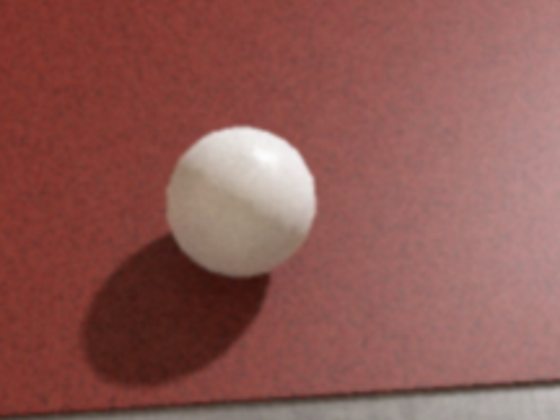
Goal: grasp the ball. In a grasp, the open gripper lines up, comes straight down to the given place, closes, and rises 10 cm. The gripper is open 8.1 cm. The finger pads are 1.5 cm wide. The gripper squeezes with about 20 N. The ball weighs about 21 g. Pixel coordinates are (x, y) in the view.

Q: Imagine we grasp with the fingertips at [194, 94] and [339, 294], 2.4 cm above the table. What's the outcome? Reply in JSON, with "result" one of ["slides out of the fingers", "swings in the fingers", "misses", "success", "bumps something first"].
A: {"result": "success"}
